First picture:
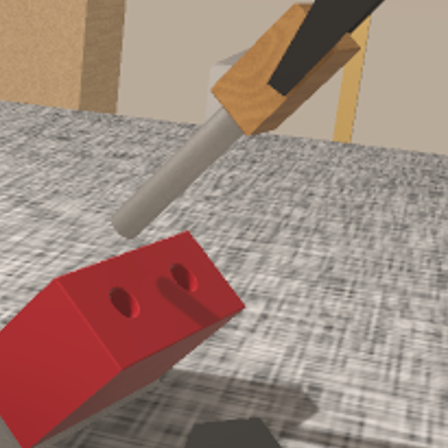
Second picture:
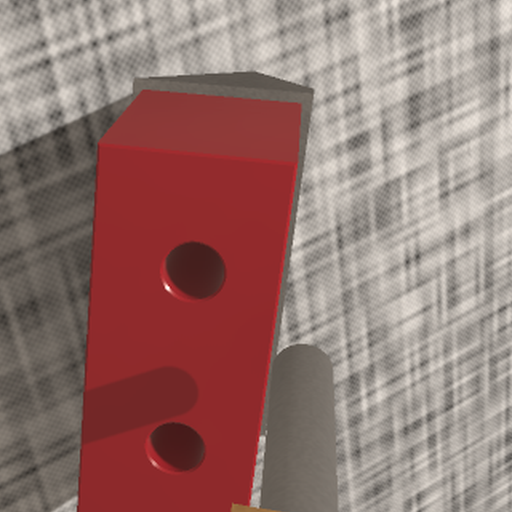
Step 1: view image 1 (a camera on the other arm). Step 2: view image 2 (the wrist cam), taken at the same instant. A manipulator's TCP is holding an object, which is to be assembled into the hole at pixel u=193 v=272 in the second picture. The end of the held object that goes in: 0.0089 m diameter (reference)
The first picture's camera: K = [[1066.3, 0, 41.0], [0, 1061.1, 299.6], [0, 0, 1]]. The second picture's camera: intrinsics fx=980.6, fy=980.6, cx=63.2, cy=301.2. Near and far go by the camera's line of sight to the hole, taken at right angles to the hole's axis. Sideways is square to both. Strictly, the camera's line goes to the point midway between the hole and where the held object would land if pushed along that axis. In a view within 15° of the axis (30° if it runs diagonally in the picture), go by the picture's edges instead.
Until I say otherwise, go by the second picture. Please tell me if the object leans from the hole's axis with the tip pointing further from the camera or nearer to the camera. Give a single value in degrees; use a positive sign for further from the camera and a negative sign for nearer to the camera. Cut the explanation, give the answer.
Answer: 0.0

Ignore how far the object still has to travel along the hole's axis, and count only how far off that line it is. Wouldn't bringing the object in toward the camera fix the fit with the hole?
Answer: Yes

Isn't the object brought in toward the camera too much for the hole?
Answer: No
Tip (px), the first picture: (123, 226)
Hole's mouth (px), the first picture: (124, 302)
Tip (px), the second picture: (302, 370)
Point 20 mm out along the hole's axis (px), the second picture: (176, 324)
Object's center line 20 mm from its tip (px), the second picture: (300, 438)
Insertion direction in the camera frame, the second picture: [0.23, -0.38, 0.90]
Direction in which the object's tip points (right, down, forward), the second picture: [0.23, -0.38, 0.90]
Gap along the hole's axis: 7 mm
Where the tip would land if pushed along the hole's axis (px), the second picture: (302, 350)
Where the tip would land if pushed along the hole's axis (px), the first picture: (107, 241)
